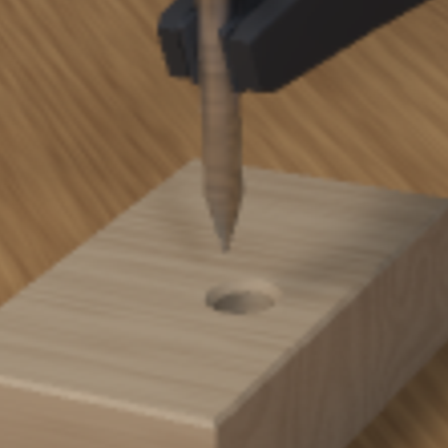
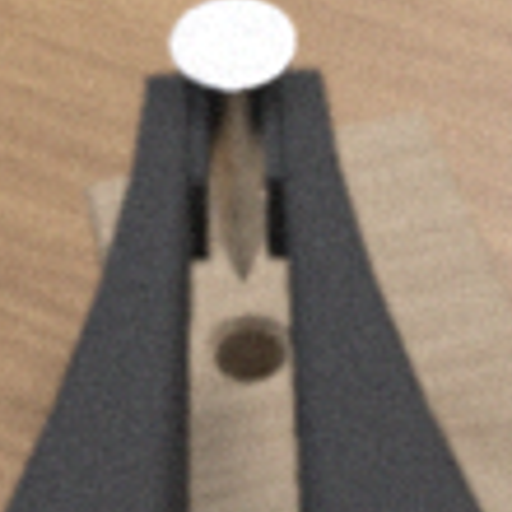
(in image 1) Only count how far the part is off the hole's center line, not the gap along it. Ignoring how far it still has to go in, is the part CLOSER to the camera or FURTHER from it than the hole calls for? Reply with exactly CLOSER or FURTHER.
CLOSER

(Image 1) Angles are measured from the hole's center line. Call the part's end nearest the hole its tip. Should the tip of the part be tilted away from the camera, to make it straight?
Yes

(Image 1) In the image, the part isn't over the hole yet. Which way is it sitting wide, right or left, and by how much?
Left, 1.8 mm

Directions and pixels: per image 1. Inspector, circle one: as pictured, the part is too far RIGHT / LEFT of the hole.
Left
